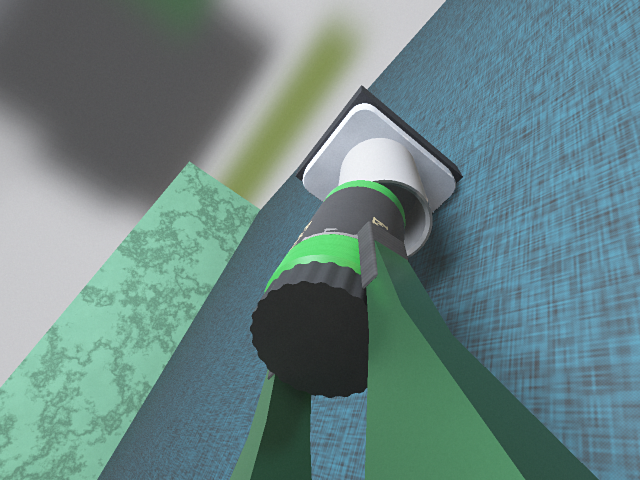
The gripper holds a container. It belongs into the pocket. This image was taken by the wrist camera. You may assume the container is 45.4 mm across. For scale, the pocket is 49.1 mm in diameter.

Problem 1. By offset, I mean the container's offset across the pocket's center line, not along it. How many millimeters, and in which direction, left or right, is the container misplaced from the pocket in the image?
11.1 mm, left

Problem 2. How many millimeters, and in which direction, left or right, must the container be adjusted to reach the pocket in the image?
11.1 mm, right

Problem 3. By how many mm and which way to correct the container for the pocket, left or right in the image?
11.1 mm right

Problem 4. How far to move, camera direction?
11.1 mm away from the camera.

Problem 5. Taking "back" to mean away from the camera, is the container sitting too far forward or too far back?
too far forward

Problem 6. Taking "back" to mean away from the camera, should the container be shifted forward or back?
back

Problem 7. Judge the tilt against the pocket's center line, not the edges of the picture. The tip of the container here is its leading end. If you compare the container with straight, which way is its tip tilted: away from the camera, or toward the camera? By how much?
Away from the camera, 8 degrees

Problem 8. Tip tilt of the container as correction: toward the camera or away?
As correction, the tip should be tilted 8° toward the camera.

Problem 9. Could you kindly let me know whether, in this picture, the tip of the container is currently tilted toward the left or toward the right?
The tip is tilted toward the right.
